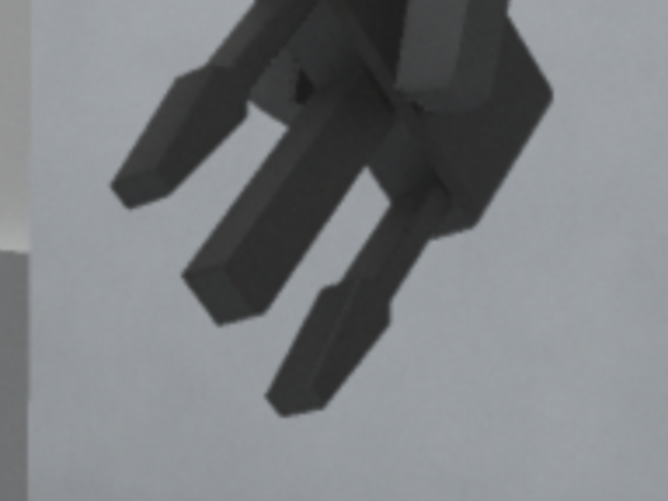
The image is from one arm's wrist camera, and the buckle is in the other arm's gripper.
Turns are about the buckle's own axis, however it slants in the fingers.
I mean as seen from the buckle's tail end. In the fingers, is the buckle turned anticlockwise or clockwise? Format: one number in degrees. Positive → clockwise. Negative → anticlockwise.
13
